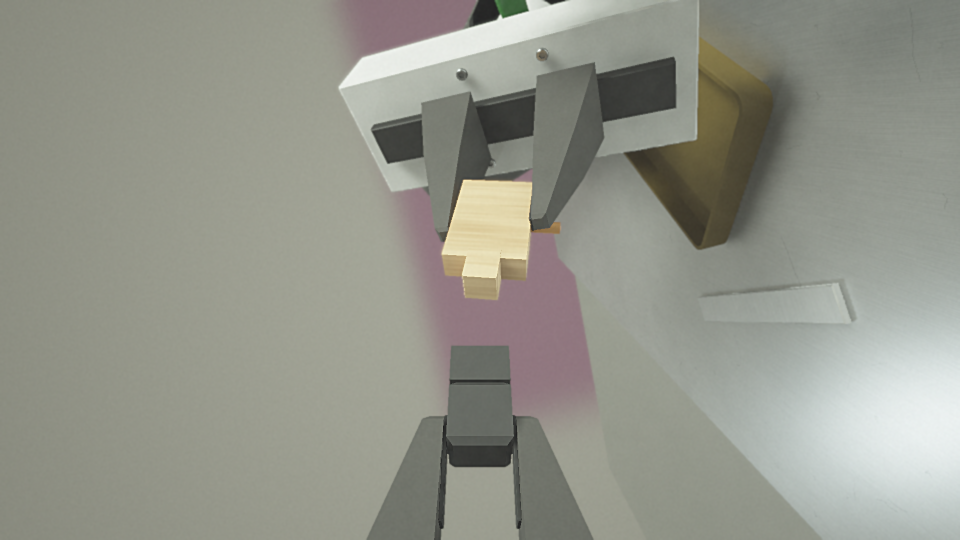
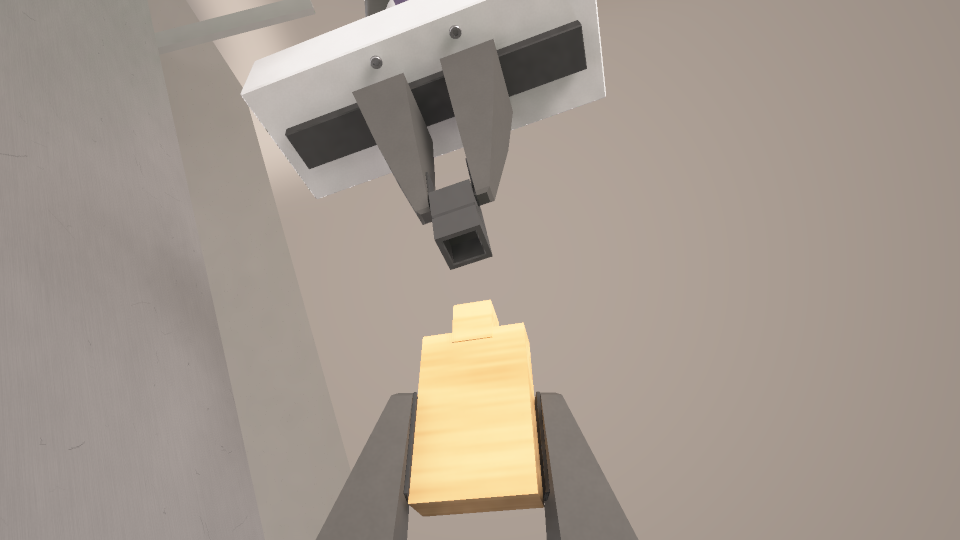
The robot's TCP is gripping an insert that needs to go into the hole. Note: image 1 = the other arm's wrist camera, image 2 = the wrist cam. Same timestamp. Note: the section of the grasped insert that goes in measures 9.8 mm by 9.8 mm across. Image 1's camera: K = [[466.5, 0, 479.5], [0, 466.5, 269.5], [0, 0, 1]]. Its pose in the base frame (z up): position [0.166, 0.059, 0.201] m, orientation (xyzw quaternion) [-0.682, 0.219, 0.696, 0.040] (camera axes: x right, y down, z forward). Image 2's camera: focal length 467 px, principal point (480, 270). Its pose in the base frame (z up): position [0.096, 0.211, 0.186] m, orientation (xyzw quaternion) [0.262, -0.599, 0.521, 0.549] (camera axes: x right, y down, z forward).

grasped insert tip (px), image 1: (480, 288)
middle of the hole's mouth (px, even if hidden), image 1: (480, 361)
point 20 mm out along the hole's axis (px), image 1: (480, 301)
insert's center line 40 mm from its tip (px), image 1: (497, 203)
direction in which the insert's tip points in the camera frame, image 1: [-0.15, 0.71, -0.69]
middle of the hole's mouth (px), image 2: (464, 248)
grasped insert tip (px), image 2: (476, 313)
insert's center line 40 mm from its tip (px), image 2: (477, 470)
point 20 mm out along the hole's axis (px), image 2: (474, 298)
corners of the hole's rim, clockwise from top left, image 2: (442, 242), (475, 231), (485, 254), (454, 264)
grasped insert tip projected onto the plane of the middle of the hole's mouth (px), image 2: (464, 248)
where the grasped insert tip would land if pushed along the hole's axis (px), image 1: (480, 361)

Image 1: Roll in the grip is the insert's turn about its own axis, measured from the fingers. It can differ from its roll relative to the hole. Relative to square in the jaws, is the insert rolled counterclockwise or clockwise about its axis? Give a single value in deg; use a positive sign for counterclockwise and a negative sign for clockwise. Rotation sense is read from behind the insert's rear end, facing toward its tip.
14

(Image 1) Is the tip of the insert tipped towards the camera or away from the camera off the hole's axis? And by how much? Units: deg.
away, 1°

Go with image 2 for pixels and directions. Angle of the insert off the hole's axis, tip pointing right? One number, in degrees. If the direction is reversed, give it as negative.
8
